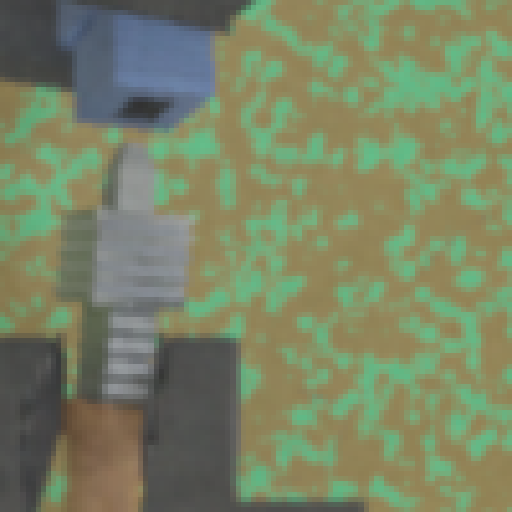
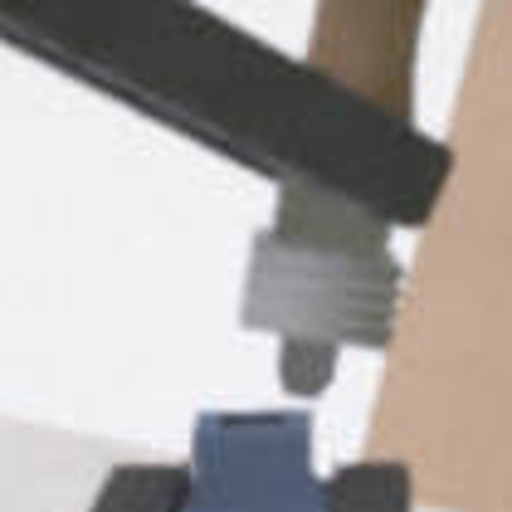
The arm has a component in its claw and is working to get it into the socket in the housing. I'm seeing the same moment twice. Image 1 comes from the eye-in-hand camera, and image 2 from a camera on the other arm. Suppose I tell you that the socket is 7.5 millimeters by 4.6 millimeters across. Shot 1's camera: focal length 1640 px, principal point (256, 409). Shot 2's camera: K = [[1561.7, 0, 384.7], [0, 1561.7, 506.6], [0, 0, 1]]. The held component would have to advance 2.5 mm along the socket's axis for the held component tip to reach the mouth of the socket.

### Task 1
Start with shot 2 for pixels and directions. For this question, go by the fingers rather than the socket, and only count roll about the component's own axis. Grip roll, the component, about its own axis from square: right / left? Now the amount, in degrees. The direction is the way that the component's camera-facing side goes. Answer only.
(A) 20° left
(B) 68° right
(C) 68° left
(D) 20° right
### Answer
A
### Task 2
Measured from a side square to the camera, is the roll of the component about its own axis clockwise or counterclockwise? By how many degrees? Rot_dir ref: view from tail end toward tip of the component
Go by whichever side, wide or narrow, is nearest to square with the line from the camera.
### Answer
Hard to tell from this view: probably between 23° clockwise and 15° counterclockwise. I'd look again from closer, or from another side.
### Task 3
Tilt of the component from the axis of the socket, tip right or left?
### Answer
left
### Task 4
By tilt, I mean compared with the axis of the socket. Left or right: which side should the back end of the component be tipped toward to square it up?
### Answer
Left
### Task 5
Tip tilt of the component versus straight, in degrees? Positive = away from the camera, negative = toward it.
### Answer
+2°
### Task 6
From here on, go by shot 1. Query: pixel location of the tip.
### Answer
(132, 145)
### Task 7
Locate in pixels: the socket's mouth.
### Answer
(143, 109)
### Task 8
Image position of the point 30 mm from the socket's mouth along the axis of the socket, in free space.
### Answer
(146, 378)
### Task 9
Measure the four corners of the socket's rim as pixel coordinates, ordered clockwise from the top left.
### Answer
(112, 117), (134, 97), (174, 101), (151, 121)
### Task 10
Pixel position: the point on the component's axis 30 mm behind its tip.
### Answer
(109, 408)
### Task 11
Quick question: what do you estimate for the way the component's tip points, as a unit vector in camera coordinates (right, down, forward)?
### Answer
[0.09, -0.99, -0.04]
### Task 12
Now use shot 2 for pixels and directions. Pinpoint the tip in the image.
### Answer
(300, 396)
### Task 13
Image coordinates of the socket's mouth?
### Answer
(253, 419)
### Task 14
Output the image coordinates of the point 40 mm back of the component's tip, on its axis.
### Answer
(363, 47)
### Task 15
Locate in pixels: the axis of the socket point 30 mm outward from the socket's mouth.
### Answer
(243, 158)
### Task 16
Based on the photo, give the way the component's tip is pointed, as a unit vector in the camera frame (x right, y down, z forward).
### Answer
[-0.19, 0.93, 0.31]
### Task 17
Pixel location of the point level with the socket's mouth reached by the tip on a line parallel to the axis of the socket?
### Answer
(301, 417)
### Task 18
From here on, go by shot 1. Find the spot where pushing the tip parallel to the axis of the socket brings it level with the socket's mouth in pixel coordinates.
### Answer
(132, 124)
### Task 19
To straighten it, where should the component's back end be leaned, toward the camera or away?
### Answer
It should be leaned toward the camera.
